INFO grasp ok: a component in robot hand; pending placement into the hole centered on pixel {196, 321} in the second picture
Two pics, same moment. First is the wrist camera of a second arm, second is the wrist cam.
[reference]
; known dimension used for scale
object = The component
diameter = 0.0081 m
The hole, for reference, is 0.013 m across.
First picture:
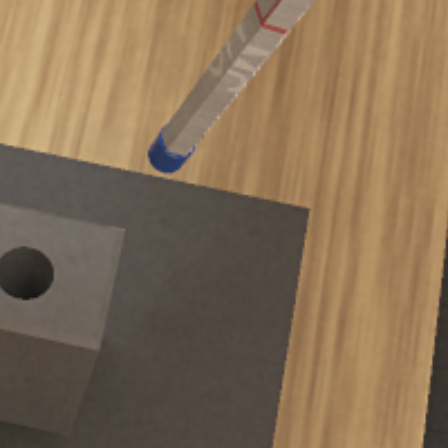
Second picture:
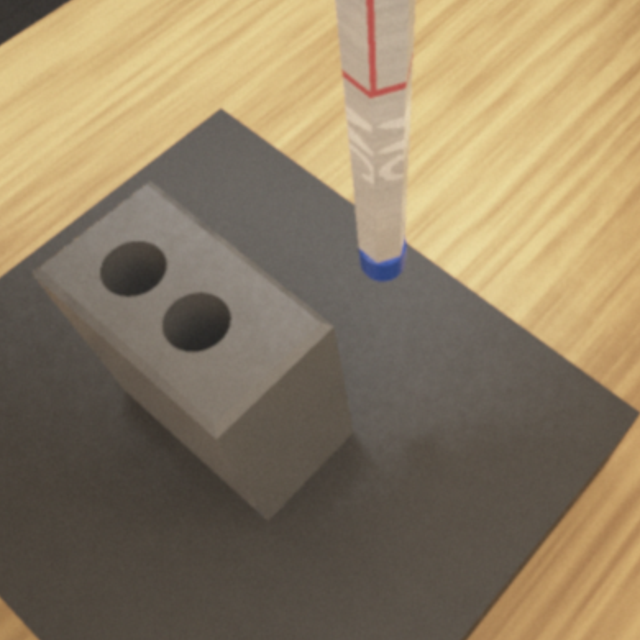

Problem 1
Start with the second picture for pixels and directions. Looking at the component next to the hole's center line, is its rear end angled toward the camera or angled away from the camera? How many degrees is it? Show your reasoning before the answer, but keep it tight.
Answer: Lower end at [382, 262]
50 mm back along its center line: [378, 102]
If it were straight, that would be at [369, 34]
The difference has a component of 62.4 px toward the camera
At about 6.31 px/mm, that's 62.4 / 6.31 = 9.9 mm
Its rear end leans asin(9.9 / 50) = 11° that way, so its lower end points away from the camera
So: Toward, 11°
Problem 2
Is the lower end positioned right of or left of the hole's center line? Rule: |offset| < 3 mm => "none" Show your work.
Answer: Lower end at [382, 262], hole at [196, 321]
Gap along the axis ≈ 13.2 mm
Pushed straight in, it lands at [385, 300]
Its miss has a component of 187.4 px right
Scale that way ≈ 5.27 px/mm
Offset = 187.4 / 5.27 = 35.6 mm
So: Right
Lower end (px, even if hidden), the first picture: [164, 157]
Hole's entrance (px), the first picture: [24, 273]
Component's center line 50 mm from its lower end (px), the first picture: [259, 33]
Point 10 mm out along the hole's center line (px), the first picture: [28, 250]
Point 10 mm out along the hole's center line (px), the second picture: [183, 294]
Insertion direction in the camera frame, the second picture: [-0.02, 0.44, 0.90]
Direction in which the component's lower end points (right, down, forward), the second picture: [-0.04, 0.25, 0.97]
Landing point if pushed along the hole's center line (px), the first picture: [153, 190]
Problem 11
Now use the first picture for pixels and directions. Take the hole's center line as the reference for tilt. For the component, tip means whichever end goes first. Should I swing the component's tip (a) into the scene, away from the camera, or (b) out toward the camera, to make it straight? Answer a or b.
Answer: b
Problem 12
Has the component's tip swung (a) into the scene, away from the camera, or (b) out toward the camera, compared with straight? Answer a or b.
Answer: a
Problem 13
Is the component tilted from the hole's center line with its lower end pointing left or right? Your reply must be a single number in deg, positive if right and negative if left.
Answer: -9
